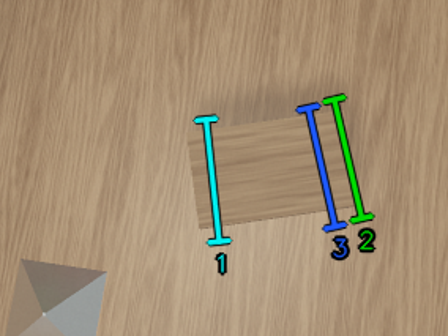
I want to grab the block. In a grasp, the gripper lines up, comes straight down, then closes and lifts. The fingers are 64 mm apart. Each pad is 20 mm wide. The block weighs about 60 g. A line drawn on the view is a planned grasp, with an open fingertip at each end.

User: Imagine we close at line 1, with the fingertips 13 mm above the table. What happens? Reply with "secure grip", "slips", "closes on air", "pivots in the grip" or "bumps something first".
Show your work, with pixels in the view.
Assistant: Open fingertips: (206, 119) and (219, 241)
Way in: clear.
The fingers overlap it by 12 mm from their tips.
Width at the pads: 48 mm
Once gripped, the pads press on it head-on.
Weight: about 60 g
Center of mass: (270, 171), 32 mm horizontally from the middle of where it's gripped
The pads can hold that.
Answer: secure grip
